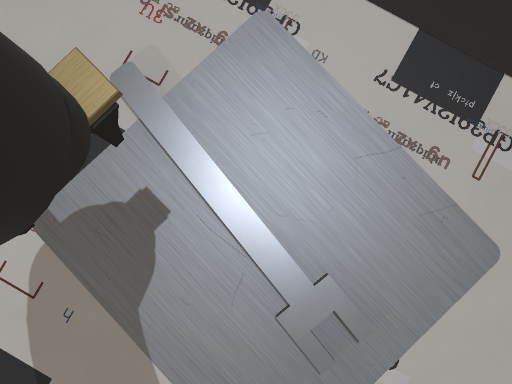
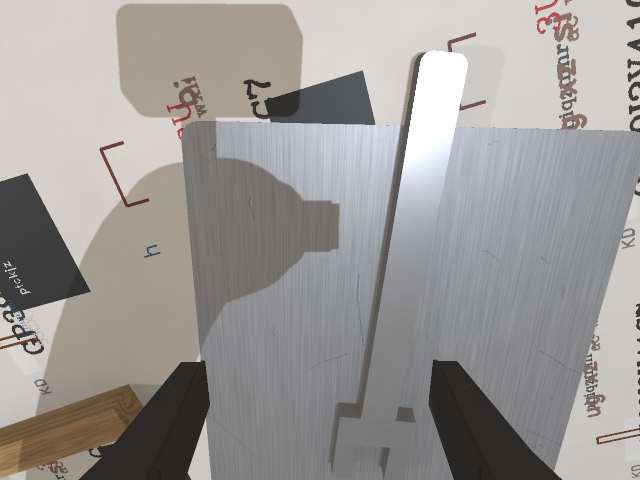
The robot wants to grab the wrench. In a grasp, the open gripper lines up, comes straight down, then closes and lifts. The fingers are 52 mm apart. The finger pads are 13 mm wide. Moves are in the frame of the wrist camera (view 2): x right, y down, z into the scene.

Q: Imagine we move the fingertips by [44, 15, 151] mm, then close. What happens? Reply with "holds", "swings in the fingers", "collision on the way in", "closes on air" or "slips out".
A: holds

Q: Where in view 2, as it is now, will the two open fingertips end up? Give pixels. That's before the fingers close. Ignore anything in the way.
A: [349, 322] and [438, 321]

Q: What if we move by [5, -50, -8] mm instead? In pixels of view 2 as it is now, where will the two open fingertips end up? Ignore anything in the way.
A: [222, 161] and [465, 160]

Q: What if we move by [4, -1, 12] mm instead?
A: [236, 364] and [434, 364]

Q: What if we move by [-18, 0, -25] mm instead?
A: [67, 429] and [362, 428]

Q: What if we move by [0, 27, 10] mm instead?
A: [217, 473] and [420, 472]

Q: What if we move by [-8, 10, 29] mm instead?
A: [206, 385] and [379, 384]

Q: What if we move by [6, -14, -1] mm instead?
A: [232, 321] and [456, 320]

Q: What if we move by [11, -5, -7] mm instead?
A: [247, 368] and [487, 367]

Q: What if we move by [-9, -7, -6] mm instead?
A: [161, 357] and [397, 356]
